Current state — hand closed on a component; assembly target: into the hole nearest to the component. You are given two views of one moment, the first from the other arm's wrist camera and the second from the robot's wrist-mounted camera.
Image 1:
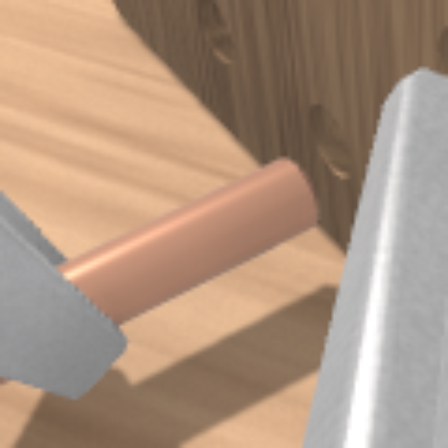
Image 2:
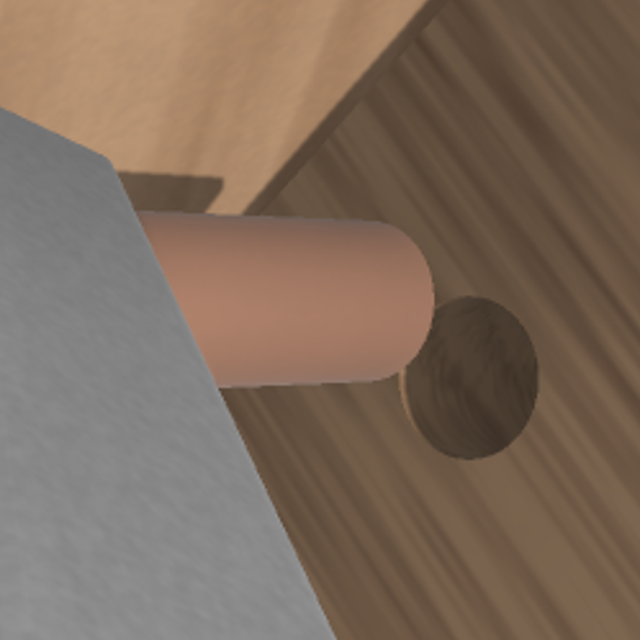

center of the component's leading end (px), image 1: (302, 190)
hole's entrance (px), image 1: (330, 141)
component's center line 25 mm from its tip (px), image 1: (113, 283)
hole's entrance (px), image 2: (467, 378)
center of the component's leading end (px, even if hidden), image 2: (374, 301)
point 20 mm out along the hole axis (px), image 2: (240, 388)
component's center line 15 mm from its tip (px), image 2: (200, 301)
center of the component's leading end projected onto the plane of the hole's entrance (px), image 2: (417, 301)
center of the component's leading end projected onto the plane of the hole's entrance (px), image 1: (332, 175)

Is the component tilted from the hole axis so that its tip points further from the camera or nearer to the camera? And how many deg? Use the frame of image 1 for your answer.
0°

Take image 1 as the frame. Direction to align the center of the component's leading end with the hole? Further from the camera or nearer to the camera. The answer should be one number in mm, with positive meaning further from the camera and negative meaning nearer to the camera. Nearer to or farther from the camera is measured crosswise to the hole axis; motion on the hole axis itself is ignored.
-4.1

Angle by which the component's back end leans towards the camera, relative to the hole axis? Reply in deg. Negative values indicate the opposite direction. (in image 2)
0

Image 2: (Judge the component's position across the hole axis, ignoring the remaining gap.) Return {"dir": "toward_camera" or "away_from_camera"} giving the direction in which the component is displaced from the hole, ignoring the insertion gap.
{"dir": "away_from_camera"}
